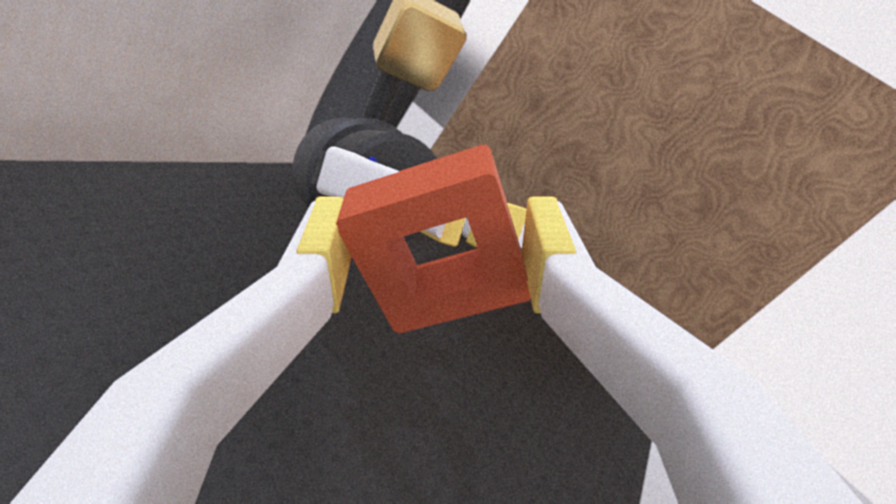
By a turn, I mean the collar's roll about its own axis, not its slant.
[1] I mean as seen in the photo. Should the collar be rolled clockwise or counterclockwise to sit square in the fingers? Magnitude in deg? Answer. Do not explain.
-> clockwise, 19.4 degrees
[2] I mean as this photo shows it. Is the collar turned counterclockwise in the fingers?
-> yes
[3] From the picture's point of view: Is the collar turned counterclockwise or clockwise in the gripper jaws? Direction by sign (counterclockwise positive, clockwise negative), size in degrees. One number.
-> 19.4
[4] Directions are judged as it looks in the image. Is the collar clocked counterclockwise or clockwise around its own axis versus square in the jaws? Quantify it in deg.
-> counterclockwise, 19.4 degrees
